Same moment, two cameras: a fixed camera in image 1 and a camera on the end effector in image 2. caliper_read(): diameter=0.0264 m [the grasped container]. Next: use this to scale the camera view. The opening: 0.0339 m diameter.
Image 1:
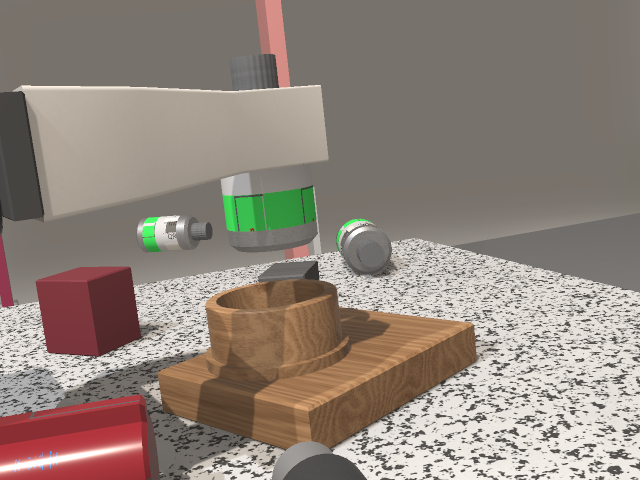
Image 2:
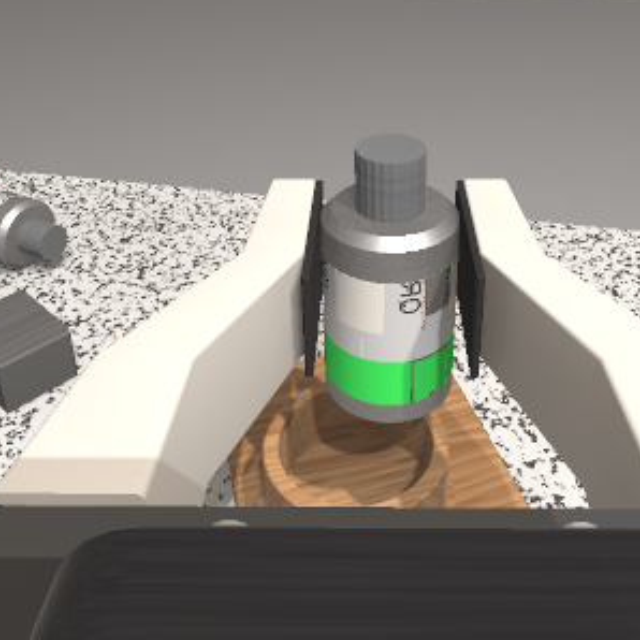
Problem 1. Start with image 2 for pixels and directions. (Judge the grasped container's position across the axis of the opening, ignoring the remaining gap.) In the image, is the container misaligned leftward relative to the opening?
No
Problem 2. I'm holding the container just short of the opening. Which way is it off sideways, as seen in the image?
Right.
